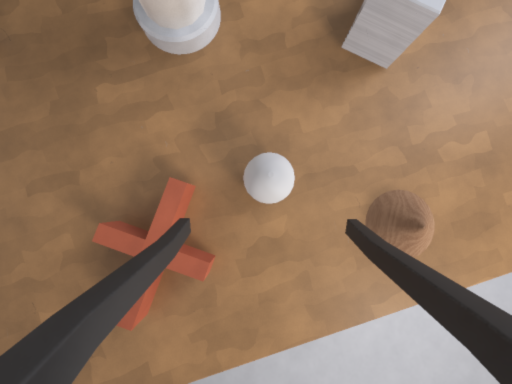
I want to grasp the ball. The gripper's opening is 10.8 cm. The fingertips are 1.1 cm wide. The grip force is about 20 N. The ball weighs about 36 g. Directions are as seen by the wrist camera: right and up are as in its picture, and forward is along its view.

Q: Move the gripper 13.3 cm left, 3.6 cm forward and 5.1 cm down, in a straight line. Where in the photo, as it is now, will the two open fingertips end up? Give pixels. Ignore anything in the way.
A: (50, 277) and (175, 278)

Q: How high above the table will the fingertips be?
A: 3.7 cm

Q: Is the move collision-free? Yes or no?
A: Yes

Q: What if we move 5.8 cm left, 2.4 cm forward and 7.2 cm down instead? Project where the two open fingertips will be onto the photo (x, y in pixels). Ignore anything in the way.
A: (128, 309) and (261, 309)

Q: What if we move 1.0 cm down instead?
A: (190, 239) and (346, 240)

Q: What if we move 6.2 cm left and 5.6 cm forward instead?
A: (145, 215) and (257, 216)

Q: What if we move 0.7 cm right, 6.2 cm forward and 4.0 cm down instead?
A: (217, 255) and (325, 256)

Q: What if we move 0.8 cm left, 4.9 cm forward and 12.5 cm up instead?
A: (198, 82) and (314, 84)

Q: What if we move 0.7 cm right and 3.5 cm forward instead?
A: (211, 218) and (336, 219)

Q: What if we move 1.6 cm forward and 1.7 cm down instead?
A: (197, 243) and (337, 244)
